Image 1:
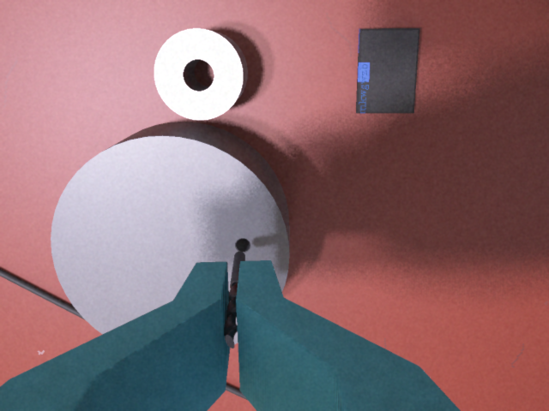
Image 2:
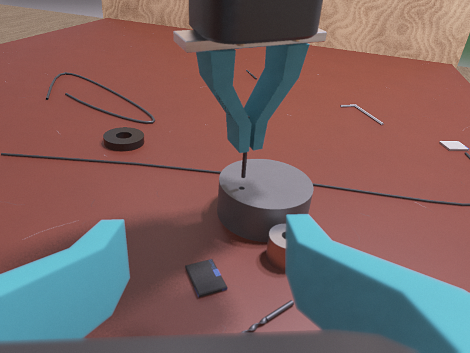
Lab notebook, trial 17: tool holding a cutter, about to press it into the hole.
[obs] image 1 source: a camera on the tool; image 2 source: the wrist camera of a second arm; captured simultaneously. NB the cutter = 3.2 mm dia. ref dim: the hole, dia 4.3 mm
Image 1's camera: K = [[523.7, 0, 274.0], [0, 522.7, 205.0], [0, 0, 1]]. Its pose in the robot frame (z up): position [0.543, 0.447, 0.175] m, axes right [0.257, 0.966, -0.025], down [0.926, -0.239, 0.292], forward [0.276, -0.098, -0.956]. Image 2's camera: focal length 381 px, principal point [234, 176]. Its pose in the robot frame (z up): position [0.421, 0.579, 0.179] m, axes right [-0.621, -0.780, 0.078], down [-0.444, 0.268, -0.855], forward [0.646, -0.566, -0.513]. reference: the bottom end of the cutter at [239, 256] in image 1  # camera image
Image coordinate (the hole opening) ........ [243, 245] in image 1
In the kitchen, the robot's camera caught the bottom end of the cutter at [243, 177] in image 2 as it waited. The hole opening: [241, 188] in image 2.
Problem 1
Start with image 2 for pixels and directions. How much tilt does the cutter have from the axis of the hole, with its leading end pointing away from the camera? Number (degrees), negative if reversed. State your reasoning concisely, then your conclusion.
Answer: Leading end at [243, 177]
30 mm back along its center line: [246, 140]
If it were straight, that would be at [247, 139]
The difference has a component of 1.2 px towards the camera
At about 0.63 px/mm, that's 1.2 / 0.63 = 1.9 mm
Its tail end leans asin(1.9 / 30) = 4° that way, so its leading end points away from the camera
Final answer: 4
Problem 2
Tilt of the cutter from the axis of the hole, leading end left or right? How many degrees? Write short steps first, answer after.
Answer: Leading end at [243, 177]
30 mm back along its center line: [246, 140]
If it were straight, that would be at [247, 139]
The difference has a component of 1.0 px left
At about 1.48 px/mm, that's 1.0 / 1.48 = 0.7 mm
Its tail end leans asin(0.7 / 30) = 1° that way, so its leading end points right
Final answer: 1° right
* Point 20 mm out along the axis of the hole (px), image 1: [236, 273]
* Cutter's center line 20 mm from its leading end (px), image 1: [236, 284]
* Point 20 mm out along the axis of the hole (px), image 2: [244, 164]
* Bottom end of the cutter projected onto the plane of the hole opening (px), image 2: [242, 188]
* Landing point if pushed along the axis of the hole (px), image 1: [242, 243]
